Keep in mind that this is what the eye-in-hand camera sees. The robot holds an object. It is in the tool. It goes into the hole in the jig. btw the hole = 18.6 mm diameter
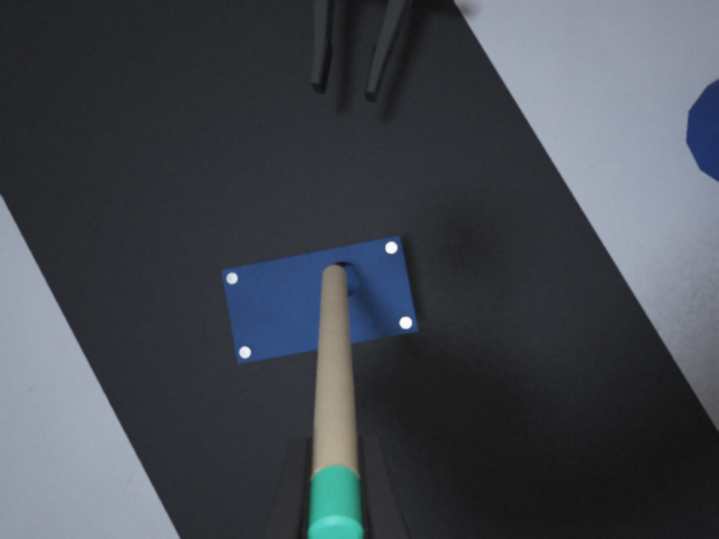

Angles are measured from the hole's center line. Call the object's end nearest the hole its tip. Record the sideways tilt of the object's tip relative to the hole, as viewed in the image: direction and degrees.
Left, 6°
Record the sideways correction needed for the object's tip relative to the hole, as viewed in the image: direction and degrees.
Right, 6°
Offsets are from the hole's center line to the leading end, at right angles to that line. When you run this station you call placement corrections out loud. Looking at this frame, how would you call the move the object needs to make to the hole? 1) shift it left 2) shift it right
2
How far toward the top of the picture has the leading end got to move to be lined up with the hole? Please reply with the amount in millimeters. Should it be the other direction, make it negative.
-7.3
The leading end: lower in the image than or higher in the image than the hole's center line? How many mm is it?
Higher, 7.3 mm
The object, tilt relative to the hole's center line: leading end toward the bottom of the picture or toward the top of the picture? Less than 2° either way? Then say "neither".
Up
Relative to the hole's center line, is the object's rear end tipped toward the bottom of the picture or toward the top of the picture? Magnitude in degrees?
Down, 25°
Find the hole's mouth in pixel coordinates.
[342, 279]
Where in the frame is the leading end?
[334, 263]
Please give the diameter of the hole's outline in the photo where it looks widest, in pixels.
36 px
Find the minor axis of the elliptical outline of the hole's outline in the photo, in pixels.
36 px
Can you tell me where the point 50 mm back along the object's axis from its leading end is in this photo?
[334, 315]
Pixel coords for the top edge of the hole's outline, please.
[342, 261]
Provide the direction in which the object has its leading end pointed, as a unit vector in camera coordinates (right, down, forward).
[-0.05, -0.39, 0.92]
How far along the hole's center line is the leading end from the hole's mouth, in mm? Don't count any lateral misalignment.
Hard to tell from nearly end-on: about 9 to 33 mm. A side view would settle it.
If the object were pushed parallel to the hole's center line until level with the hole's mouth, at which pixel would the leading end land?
[338, 265]
